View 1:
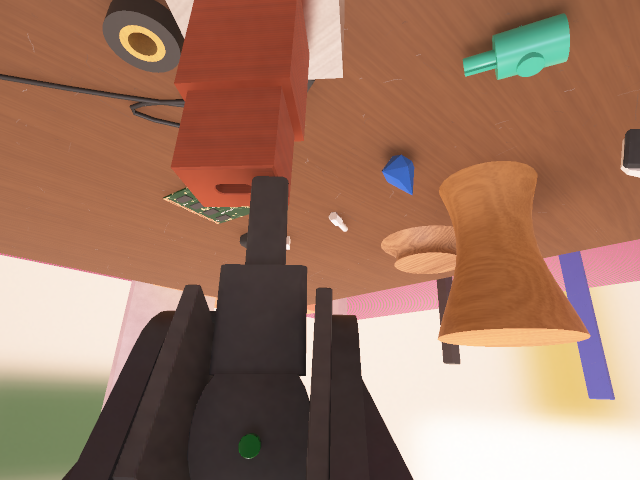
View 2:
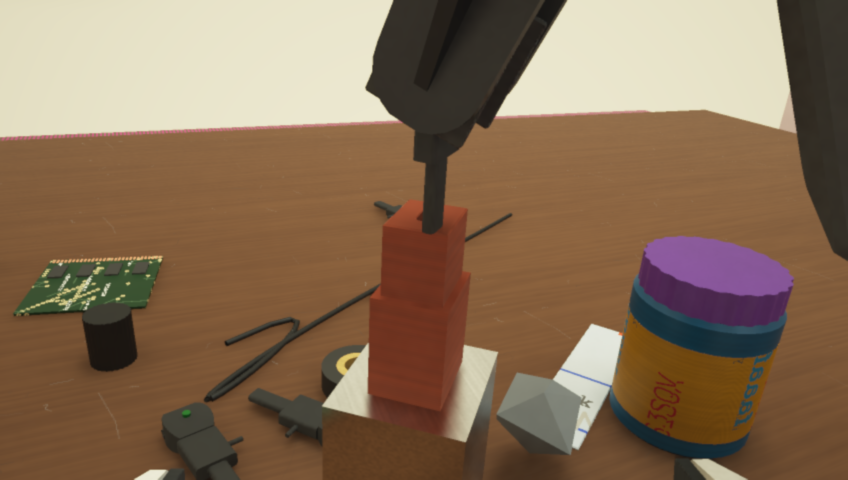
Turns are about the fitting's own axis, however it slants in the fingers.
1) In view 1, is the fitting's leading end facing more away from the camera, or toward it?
away
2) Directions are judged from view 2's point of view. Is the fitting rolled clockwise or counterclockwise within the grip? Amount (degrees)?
4° clockwise
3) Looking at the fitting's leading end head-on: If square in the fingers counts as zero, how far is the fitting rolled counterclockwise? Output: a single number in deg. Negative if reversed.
4
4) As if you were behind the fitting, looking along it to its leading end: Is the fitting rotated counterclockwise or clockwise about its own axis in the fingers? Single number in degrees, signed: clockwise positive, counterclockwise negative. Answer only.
4
